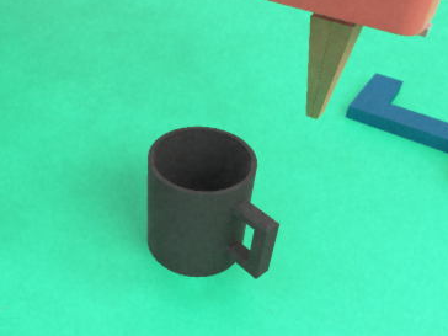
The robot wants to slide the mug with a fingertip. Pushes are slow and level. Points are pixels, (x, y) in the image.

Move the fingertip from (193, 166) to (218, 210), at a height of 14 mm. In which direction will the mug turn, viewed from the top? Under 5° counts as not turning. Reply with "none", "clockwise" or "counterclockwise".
clockwise
